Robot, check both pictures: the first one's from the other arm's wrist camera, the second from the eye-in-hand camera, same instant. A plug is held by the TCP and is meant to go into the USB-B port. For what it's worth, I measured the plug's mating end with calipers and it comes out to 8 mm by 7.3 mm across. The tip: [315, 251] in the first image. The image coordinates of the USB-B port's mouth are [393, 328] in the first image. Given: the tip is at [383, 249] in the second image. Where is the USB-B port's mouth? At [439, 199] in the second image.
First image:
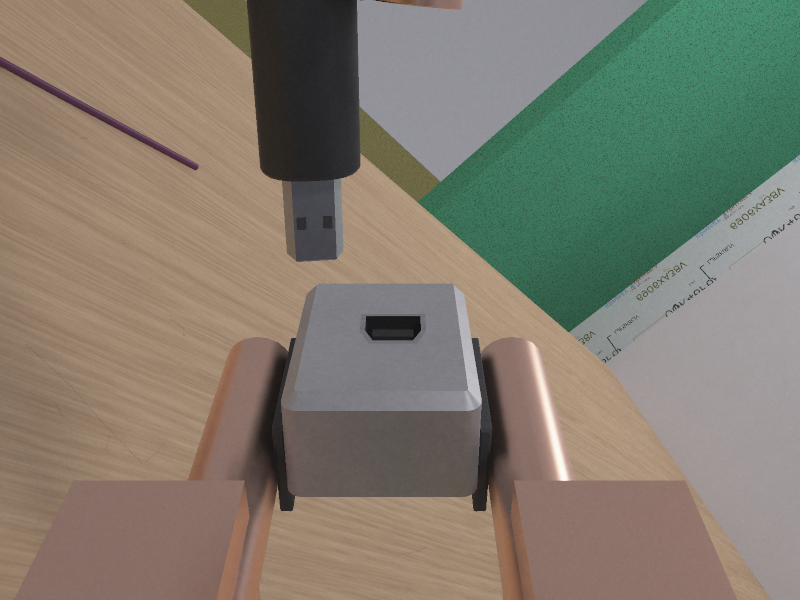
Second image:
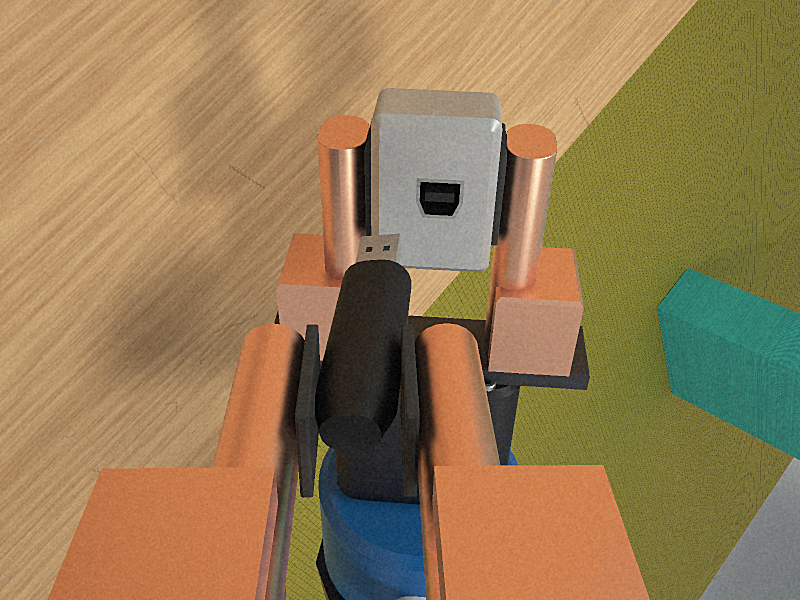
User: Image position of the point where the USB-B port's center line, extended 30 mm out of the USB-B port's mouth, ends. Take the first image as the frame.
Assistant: [392, 138]
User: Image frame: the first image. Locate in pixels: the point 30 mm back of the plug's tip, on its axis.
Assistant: [303, 30]
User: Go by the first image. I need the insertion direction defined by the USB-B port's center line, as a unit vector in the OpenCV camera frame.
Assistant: [0.00, 0.90, 0.44]
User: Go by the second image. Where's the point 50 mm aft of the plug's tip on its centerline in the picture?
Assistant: [353, 416]
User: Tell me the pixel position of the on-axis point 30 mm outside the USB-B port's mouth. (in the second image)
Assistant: [433, 274]
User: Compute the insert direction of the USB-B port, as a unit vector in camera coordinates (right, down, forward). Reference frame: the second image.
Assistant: [0.08, -0.58, 0.81]
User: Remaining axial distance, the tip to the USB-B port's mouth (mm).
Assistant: 14.9 mm
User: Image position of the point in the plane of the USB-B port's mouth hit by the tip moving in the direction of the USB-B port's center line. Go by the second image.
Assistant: [389, 214]
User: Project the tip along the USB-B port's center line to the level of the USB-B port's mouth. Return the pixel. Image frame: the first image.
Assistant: [319, 342]
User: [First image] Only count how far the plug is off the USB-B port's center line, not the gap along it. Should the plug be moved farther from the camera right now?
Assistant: Yes
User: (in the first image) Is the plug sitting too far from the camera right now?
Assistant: No
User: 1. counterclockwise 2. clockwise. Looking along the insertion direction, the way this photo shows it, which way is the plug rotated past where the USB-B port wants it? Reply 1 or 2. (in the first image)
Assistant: 1
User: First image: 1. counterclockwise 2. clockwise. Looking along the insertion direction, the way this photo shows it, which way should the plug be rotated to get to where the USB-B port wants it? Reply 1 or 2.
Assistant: 2
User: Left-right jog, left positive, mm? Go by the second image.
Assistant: -10.6 mm
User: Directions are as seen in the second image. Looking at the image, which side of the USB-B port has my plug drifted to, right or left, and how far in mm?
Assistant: Left, 10.6 mm
